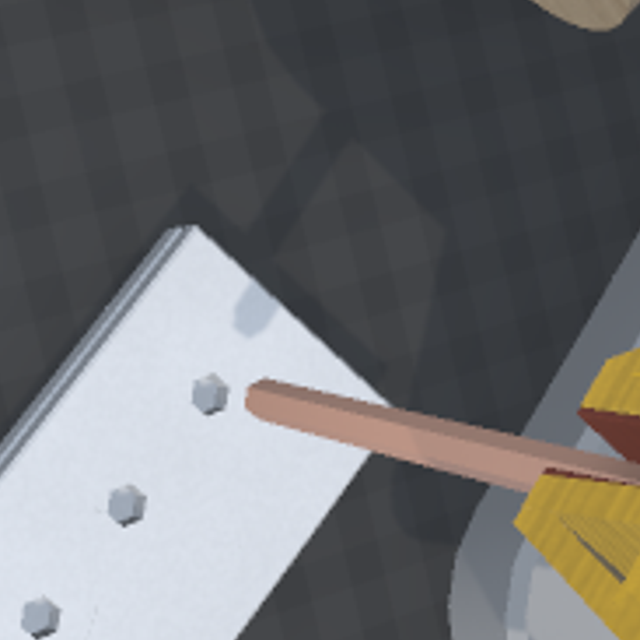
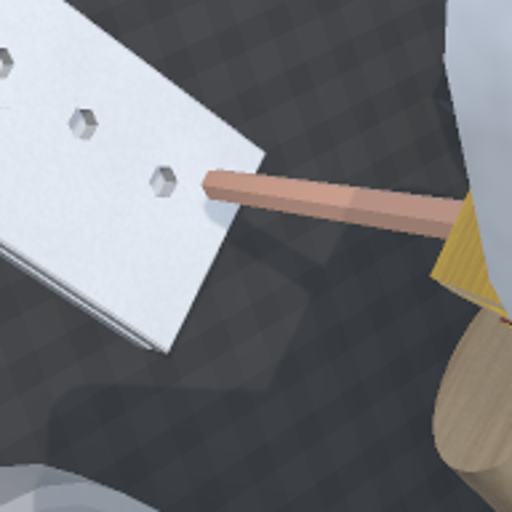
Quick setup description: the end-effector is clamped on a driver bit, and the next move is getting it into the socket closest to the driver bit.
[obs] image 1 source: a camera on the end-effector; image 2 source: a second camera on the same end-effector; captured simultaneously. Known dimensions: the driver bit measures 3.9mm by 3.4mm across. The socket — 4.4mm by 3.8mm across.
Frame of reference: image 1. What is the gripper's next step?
Swing the driver bit's rear end 5° up in the image and 3° toward the camera, pivoting on its tip. Roll it 4° clockwise, as seen from its rear end. Then push it straight in.
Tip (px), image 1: (260, 398)
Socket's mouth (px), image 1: (210, 394)
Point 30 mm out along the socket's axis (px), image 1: (350, 402)
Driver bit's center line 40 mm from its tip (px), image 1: (502, 459)
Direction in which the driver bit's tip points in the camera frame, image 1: [-0.38, -0.02, 0.93]
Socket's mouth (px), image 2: (163, 181)
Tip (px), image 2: (214, 184)
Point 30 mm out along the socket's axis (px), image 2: (307, 186)
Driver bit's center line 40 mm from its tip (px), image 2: (416, 214)
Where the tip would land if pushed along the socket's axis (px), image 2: (162, 182)
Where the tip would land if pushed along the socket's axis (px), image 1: (210, 395)
